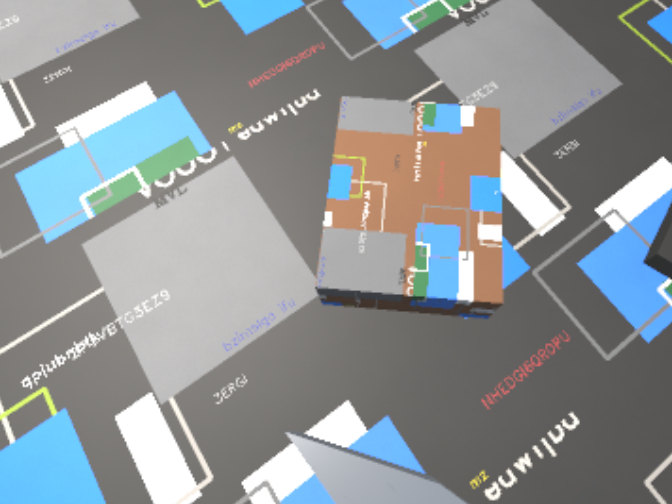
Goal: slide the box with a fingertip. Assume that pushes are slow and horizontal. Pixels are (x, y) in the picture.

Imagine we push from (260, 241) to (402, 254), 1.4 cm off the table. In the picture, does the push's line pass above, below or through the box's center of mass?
Below it

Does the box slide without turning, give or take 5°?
No
